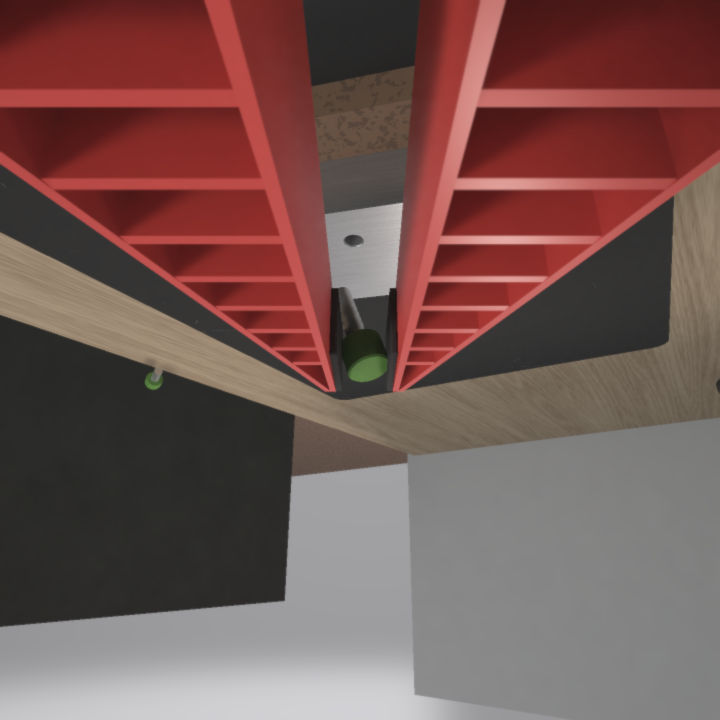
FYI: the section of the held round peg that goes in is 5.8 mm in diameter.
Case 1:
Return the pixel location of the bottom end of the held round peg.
[340, 293]
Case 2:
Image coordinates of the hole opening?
[353, 241]
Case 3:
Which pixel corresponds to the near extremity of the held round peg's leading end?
[340, 287]
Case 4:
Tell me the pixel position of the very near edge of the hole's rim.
[354, 235]
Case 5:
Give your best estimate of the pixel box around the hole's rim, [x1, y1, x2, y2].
[344, 235, 363, 246]
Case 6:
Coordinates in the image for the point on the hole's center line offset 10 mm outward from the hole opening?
[353, 265]
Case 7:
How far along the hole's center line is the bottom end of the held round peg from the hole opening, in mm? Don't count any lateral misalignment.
28.4 mm
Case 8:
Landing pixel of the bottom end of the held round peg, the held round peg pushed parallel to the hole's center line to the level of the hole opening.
[342, 218]
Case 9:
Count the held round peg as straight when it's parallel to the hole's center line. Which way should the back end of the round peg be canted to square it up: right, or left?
It should be canted left.
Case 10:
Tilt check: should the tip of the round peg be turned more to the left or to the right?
right
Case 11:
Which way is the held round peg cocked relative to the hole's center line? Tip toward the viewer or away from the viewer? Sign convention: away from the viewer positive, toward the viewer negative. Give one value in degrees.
14
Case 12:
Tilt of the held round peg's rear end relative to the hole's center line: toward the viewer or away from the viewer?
Toward
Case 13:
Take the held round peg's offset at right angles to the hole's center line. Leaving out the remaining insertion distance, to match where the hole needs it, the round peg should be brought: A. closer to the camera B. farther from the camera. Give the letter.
B
